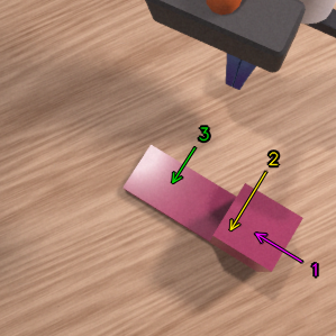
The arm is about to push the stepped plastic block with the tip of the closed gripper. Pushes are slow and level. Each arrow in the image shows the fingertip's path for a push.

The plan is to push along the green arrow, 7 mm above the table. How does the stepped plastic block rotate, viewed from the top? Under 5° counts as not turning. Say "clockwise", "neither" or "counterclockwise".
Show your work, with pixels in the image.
The push goes from (194, 147) to (172, 182).
In the image, it goes mostly down.
The center of mass is at (235, 222).
The push's line passes left of the center of mass.
Pushing down, left of the center of mass, turns it counterclockwise.
Answer: counterclockwise
